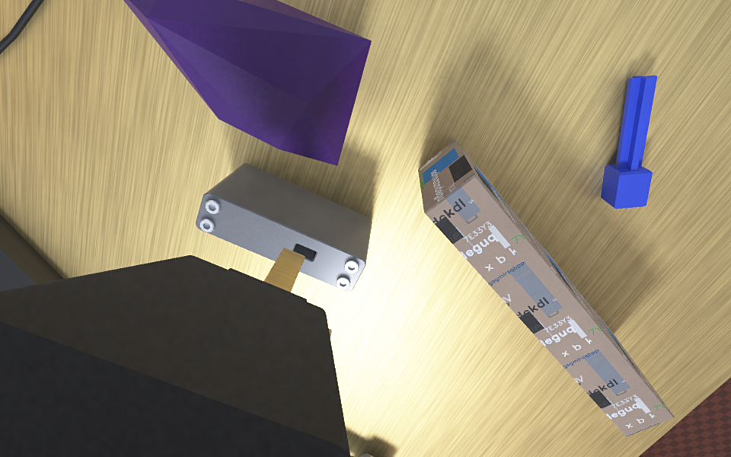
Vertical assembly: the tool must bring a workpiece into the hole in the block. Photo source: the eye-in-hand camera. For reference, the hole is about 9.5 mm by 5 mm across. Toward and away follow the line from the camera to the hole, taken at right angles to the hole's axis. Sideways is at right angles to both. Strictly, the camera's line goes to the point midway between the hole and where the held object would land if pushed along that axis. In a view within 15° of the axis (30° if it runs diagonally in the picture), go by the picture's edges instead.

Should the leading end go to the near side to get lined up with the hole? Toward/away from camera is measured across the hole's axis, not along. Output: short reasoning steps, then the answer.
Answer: Leading end at (292, 256), hole at (304, 252)
Gap along the axis ≈ 10.8 mm
Pushed straight in, it lands at (299, 243)
Its miss has a component of 5.9 px to the near side
Scale that way ≈ 2.03 px/mm
Offset = 5.9 / 2.03 = 2.9 mm
Final answer: No

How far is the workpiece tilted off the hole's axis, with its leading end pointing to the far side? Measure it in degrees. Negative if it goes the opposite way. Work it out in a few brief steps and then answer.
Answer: If it were straight, the workpiece would be seen about 33° from end-on
It's seen about 23° from end-on
Its tail end leans 33 - 23 = 10° to the near side, so its leading end points to the far side
Final answer: 10

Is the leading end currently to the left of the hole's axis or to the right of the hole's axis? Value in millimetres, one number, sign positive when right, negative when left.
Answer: -3.7
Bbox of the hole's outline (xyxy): [292, 243, 316, 261]
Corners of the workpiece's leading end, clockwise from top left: (284, 248), (303, 256), (300, 264), (281, 256)
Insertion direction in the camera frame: [0.08, -0.42, 0.90]
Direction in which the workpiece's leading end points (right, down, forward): [0.00, -0.27, 0.96]
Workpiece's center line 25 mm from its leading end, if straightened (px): (274, 293)
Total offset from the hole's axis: 4.7 mm
